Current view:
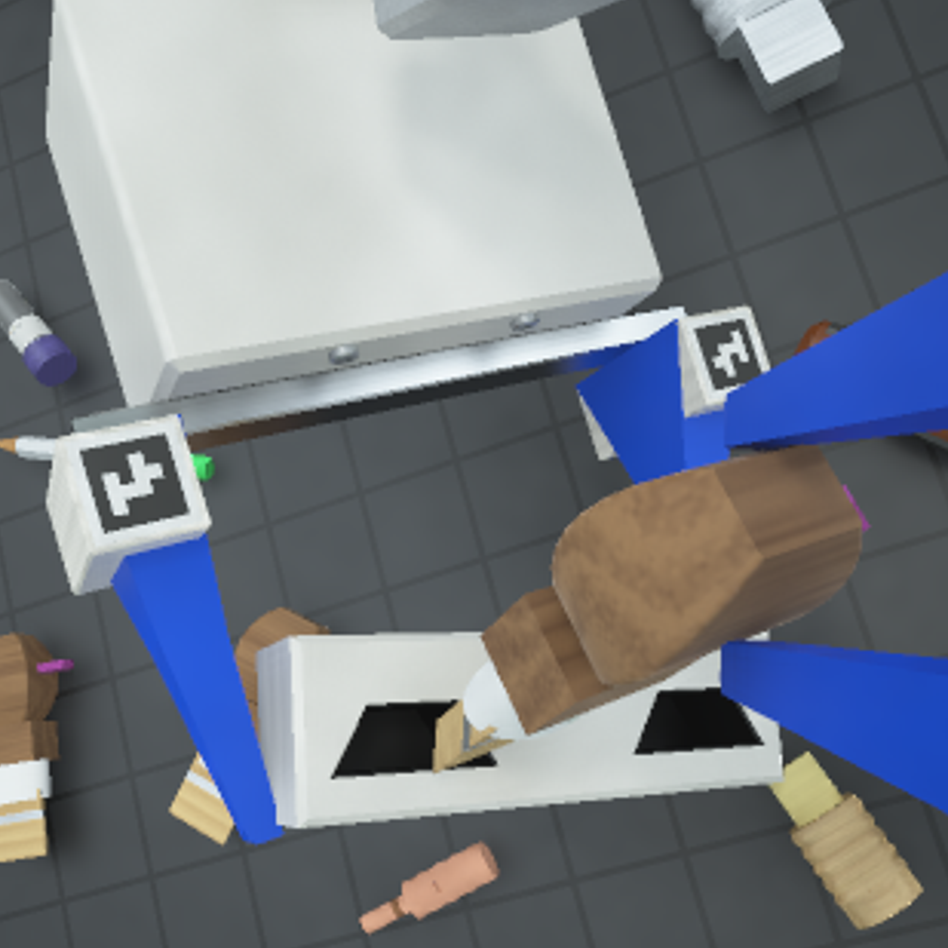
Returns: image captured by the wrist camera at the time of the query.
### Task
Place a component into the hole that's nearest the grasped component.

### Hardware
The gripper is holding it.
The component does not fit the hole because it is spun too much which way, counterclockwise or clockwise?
counterclockwise
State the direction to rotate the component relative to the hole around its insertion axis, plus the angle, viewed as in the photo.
clockwise, 16°
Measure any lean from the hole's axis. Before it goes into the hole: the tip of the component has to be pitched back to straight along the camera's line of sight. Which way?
Away from the lens
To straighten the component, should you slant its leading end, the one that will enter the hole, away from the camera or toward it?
away
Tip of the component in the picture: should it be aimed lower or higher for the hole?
higher
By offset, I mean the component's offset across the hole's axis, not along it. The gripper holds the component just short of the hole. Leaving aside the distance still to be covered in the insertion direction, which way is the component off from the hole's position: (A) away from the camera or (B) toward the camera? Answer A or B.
A
